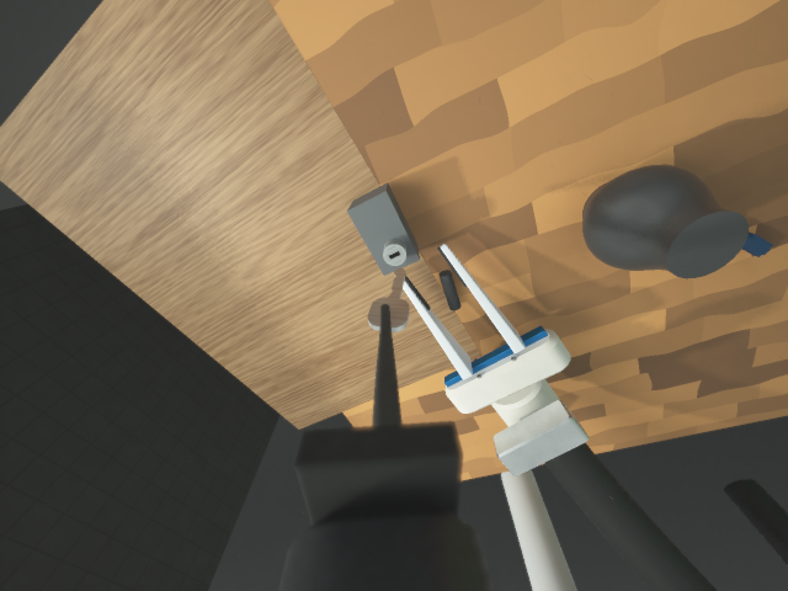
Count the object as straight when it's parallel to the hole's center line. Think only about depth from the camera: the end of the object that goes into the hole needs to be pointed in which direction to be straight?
Away from the camera
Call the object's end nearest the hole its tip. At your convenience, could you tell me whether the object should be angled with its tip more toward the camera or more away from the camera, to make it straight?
Away
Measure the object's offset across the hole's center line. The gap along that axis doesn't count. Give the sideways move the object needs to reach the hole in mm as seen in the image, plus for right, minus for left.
-4 mm
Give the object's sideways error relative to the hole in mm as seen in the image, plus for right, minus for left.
+4 mm
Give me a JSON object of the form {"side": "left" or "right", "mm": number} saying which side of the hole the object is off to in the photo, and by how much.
{"side": "right", "mm": 4}
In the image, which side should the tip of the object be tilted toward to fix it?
Left
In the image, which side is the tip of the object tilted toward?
Right
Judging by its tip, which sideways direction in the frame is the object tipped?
Right
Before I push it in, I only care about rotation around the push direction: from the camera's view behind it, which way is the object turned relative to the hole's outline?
Clockwise
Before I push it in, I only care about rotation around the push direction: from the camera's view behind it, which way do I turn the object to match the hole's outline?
Counterclockwise
